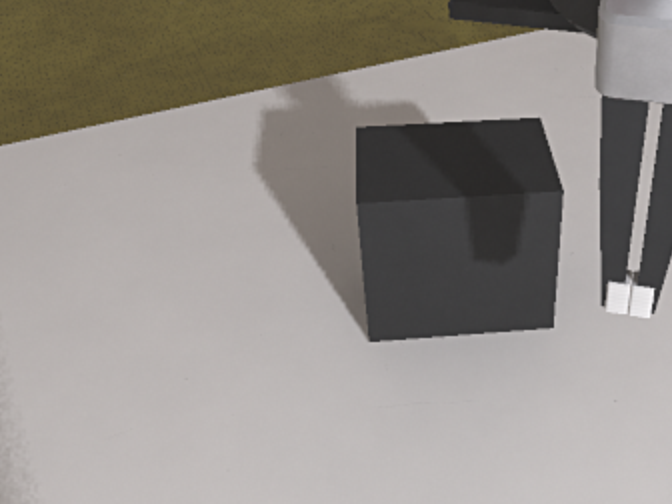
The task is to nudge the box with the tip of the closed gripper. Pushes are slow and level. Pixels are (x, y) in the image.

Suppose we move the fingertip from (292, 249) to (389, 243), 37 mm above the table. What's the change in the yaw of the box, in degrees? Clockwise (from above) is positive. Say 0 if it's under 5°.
0
